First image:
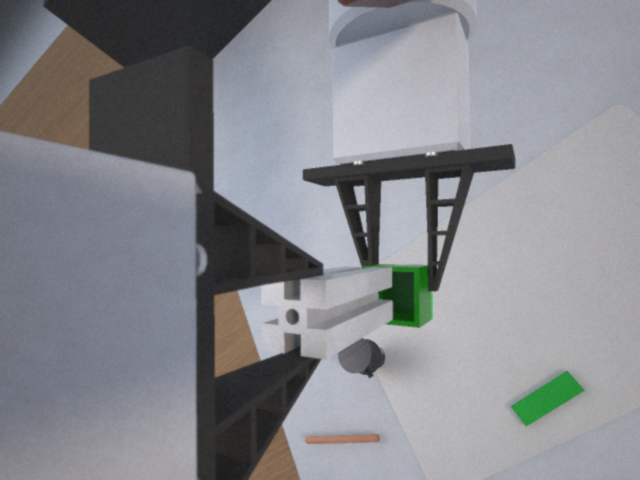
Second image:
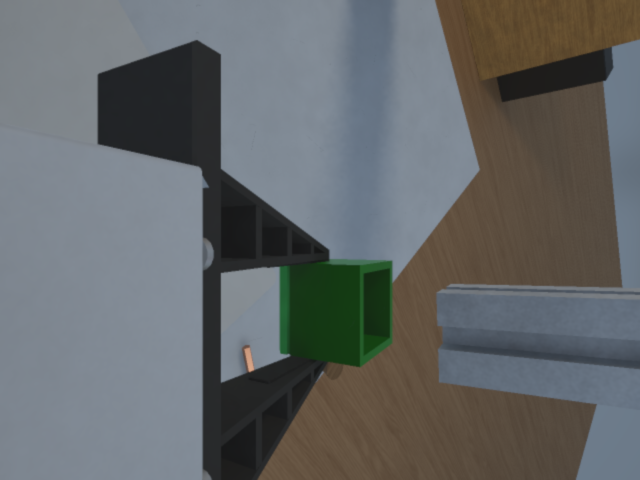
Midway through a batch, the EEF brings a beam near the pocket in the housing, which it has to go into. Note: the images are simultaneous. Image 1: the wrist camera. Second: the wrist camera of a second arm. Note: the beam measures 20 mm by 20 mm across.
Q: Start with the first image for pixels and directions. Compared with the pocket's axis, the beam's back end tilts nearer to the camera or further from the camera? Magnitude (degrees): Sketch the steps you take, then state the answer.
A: If it were straight, the beam would be seen about 23° from end-on
It's seen about 22° from end-on
Its back end leans 23 - 22 = 1° nearer to the camera, so its tip points further from the camera
=> 1 degree nearer

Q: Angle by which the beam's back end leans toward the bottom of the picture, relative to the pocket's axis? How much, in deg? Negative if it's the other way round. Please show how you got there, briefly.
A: Tip at [367, 292]
50 mm back along its center line: [305, 312]
If it were straight, that would be at [300, 309]
The difference has a component of 4.1 px toward the bottom of the picture
At about 3.59 px/mm, that's 4.1 / 3.59 = 1.1 mm
Its back end leans asin(1.1 / 50) = 1° that way, so its tip points toward the top of the picture
=> 1

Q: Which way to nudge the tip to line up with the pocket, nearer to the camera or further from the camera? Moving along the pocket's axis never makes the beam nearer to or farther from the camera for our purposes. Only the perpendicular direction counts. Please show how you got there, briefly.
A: The first image: tip at [367, 292], pocket at [390, 295]
The second image: tip at [445, 328], pocket at [377, 308]
Let g be the gap along the axis, d the offset away from the first image's camera, and s the offset downward in the first image
s ≈ -3.9 mm
In the first image it looks 8.0 mm out along the axis: 0.34 g + 0.94 d + 0.03 s = 8.0
In the second image it looks 16.9 mm out along the axis: 0.94 g + 0.16 d + 0.3 s = 16.9
Solving: g = 18.9 mm, d = 1.8 mm
=> Nearer
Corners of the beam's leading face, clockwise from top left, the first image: [344, 266], [391, 267], [392, 319], [344, 315]
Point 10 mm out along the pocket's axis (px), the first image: [382, 298]
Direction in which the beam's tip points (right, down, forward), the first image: [0.46, 0.01, 0.89]
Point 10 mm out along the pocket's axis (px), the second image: [413, 311]
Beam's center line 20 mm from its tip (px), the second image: [538, 335]
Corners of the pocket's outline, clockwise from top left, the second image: [363, 273], [390, 268], [390, 337], [363, 356]
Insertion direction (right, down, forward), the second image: [-0.88, 0.00, 0.48]
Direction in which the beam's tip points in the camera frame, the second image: [-0.88, 0.03, 0.47]
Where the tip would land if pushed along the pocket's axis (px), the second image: [373, 320]
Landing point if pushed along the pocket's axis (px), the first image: [383, 288]
